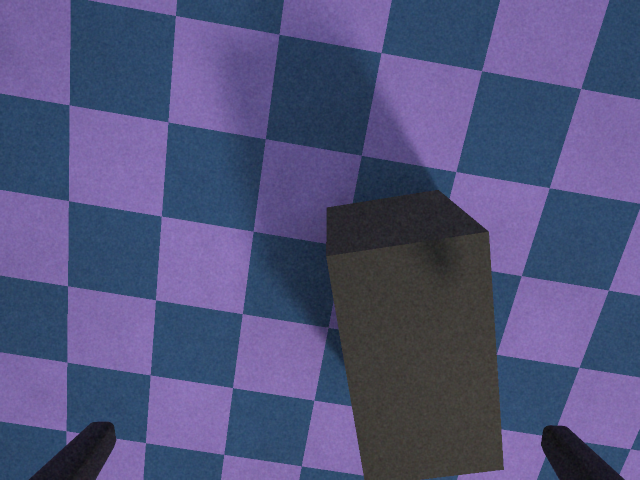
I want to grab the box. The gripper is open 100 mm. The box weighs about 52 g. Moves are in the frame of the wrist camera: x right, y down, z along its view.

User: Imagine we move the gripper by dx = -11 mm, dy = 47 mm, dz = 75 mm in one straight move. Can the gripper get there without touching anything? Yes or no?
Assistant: No

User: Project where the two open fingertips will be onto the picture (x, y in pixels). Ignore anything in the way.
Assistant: [171, 473] and [423, 475]

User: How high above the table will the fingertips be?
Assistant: 31 mm
